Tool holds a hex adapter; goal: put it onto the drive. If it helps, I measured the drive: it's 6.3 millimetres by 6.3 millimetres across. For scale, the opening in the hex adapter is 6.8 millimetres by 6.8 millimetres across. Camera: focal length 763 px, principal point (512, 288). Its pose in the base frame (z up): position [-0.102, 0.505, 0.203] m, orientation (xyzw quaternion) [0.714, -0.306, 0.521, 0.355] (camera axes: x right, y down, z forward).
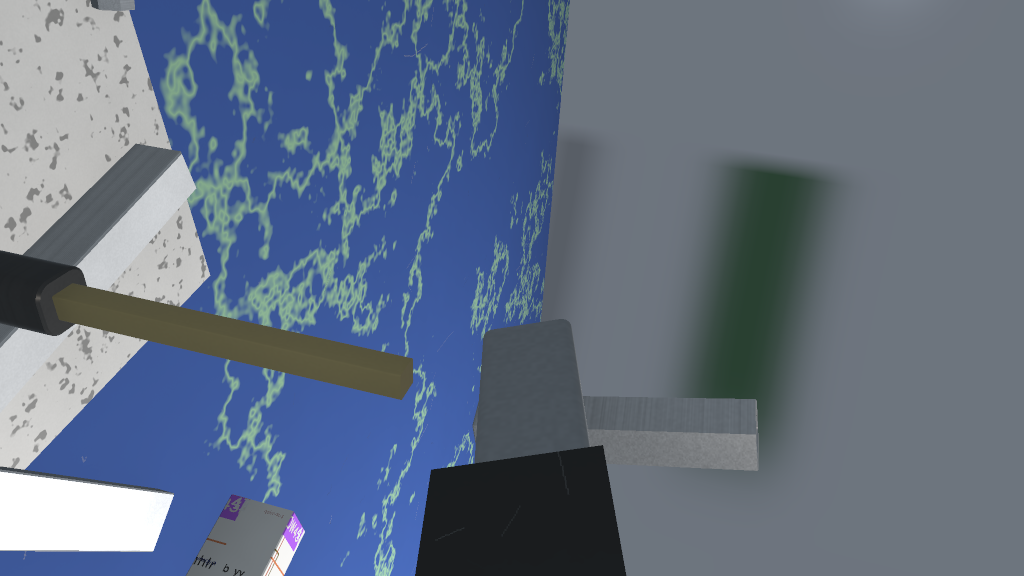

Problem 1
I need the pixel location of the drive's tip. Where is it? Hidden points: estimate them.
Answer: (407, 379)
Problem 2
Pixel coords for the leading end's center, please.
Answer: (484, 426)
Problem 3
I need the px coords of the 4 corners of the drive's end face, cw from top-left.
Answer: (412, 357), (413, 382), (401, 401), (400, 375)
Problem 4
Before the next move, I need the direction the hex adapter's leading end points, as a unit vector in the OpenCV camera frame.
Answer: [-0.94, 0.03, 0.33]
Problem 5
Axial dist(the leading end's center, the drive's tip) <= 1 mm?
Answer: no
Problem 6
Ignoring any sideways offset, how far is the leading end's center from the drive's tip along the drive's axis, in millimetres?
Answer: 18.8 mm
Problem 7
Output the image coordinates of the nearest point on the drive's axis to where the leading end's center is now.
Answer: (496, 399)
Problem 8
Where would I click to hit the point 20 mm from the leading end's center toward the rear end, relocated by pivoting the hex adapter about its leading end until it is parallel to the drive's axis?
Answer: (589, 450)
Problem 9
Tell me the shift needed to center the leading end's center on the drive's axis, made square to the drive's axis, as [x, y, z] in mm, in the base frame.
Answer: [7.1, -2.9, 0.0]
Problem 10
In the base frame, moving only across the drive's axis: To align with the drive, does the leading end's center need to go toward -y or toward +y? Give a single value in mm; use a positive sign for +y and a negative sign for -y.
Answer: -2.9
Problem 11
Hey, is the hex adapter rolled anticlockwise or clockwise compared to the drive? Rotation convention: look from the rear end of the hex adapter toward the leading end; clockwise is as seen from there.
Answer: anticlockwise
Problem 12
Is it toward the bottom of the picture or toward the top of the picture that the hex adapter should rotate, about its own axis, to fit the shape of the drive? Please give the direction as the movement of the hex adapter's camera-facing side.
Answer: up
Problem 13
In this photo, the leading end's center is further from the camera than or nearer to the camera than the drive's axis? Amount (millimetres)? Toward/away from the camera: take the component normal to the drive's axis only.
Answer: 5.4 mm nearer
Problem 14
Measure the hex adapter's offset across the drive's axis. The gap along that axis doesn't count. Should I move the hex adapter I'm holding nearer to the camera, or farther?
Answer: I should move it farther.
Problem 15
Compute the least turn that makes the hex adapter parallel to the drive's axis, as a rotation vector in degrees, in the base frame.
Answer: [13, -6, 0]
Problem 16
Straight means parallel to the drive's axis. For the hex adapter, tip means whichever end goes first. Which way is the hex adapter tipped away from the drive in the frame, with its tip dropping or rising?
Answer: dropping
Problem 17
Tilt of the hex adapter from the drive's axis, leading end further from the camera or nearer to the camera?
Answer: further
